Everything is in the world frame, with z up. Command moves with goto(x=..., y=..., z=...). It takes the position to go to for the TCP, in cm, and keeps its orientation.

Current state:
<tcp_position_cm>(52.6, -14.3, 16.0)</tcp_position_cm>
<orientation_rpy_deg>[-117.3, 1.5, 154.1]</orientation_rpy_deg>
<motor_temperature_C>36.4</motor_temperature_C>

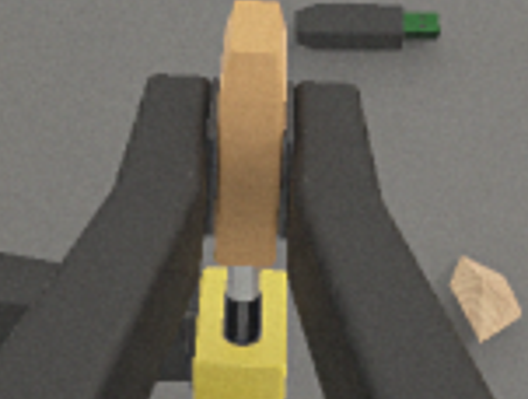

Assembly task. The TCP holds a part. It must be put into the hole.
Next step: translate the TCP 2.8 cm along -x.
goto(x=49.8, y=-14.3, z=16.0)

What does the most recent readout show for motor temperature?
36.4 C
